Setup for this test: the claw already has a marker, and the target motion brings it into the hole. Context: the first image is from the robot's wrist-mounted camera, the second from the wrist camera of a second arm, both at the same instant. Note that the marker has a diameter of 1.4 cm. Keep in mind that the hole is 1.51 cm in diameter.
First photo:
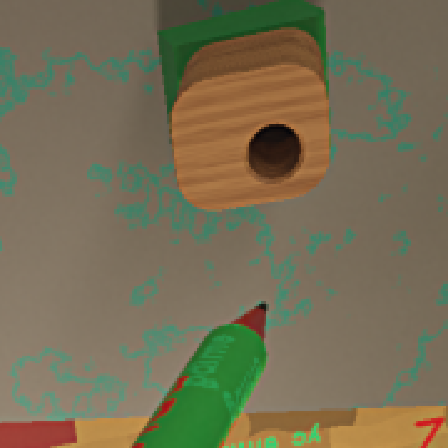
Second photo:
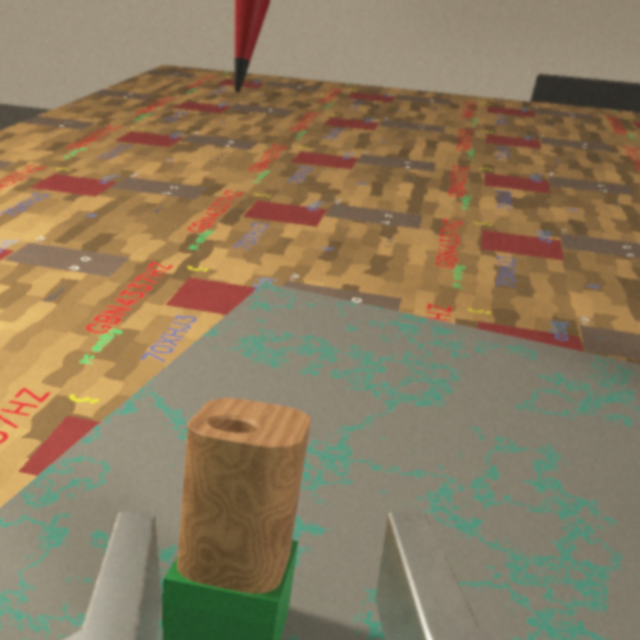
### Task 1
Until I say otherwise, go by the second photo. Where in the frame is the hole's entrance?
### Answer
(233, 423)
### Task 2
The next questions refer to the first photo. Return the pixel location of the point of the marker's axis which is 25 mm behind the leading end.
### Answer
(237, 348)
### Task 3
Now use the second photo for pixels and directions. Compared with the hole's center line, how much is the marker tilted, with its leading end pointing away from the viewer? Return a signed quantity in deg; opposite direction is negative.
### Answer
-11
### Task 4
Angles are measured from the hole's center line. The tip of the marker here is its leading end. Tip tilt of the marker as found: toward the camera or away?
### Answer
As found, the tip is tilted 11° toward the camera.
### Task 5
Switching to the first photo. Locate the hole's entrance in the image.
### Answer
(273, 152)
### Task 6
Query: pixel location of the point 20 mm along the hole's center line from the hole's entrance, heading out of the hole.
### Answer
(273, 172)
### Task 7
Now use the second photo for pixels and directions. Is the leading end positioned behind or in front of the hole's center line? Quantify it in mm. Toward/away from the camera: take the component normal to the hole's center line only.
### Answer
4.3 mm behind
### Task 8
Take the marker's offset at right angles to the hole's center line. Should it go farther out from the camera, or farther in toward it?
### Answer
Farther in toward the camera, 4.3 mm.
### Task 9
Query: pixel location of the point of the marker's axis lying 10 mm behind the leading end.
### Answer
(244, 48)
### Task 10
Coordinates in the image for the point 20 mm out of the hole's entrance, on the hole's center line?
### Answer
(240, 361)
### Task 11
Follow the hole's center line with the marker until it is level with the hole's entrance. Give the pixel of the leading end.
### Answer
(208, 416)
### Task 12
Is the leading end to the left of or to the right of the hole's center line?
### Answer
Left
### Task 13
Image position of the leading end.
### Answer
(237, 91)
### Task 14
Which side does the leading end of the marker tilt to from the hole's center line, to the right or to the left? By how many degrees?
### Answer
5° left
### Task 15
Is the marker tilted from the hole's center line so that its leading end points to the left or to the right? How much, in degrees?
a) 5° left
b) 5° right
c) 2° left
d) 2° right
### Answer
a
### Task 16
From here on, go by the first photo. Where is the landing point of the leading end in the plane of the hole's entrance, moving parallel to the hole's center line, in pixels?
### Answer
(267, 186)
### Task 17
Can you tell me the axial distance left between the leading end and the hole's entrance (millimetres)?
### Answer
89.9
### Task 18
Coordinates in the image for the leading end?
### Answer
(264, 304)
